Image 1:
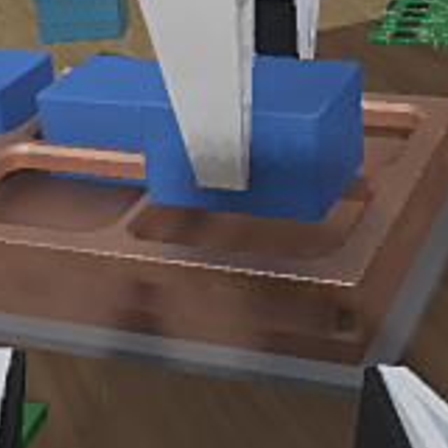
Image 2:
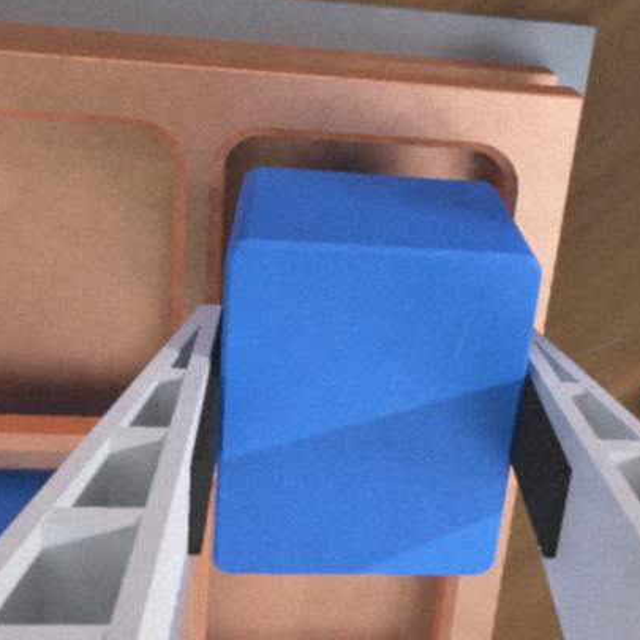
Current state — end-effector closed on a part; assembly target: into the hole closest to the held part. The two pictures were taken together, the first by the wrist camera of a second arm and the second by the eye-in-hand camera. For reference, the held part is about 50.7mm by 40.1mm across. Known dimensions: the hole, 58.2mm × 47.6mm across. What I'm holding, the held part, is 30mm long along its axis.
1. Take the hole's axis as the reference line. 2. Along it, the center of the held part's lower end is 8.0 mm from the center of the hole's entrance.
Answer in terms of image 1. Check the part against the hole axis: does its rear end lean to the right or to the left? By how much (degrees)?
Right, 0.3°

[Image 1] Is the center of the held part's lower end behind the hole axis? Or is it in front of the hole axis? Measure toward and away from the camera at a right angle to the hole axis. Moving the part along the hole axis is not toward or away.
In front

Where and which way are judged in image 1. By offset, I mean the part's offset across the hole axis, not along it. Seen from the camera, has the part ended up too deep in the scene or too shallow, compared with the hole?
Too shallow

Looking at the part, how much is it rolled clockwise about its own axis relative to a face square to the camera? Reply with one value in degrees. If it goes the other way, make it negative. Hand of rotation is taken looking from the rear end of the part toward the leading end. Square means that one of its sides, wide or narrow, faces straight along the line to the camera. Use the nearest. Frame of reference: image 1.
23.0

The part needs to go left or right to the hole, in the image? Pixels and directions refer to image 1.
Left

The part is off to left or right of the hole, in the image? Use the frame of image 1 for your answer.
Right
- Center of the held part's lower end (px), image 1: [258, 181]
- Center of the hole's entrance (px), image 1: [254, 206]
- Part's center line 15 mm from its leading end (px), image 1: [254, 132]
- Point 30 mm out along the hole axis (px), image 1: [246, 107]
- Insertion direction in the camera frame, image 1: [0.08, 0.90, 0.42]
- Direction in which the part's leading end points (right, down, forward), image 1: [0.07, 0.91, 0.42]
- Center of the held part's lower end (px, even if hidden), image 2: [359, 318]
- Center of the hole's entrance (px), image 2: [355, 305]
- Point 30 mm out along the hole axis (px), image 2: [367, 403]
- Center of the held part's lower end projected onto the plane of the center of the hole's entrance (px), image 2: [356, 296]
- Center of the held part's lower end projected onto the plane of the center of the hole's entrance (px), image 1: [260, 207]
